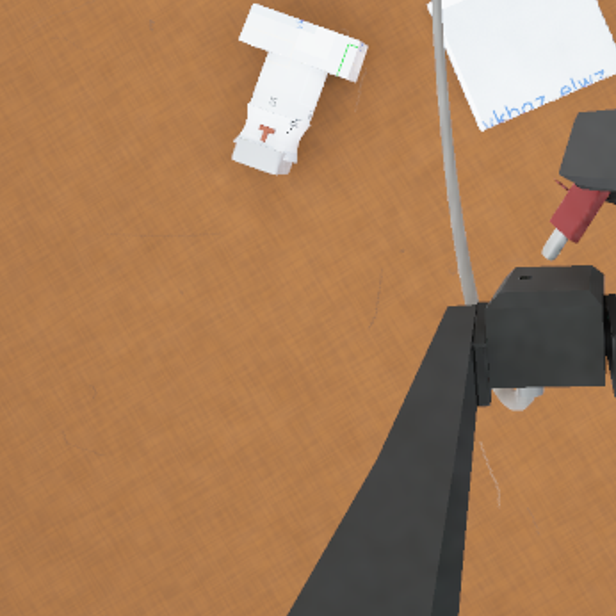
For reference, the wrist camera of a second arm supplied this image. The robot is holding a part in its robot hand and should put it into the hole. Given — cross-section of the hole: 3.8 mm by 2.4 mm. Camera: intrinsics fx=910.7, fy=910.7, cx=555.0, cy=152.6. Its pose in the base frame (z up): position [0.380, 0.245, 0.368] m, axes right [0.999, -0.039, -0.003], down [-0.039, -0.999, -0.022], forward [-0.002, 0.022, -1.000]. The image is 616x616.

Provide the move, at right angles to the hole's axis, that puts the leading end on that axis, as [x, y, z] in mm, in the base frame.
[-4.1, 0.2, -3.8]
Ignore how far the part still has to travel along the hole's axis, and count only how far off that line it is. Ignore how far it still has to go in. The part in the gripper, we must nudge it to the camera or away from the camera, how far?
Away from the camera, 3.9 mm.
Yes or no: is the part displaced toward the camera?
Yes
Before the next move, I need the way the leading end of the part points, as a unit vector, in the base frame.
[-0.57, -0.82, -0.09]
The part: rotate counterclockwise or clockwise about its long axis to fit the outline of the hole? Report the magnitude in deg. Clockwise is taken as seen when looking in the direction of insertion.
Can't tell exactly from this view: probably between 50 degrees clockwise and 7 degrees clockwise. A closer look or another angle would help.
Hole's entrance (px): [526, 277]
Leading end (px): [546, 257]
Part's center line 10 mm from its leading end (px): [576, 211]
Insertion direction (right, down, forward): [0.04, 1.00, 0.04]
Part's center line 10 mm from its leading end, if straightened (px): [544, 202]
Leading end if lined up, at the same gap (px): [525, 254]
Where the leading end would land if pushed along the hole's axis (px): [547, 280]
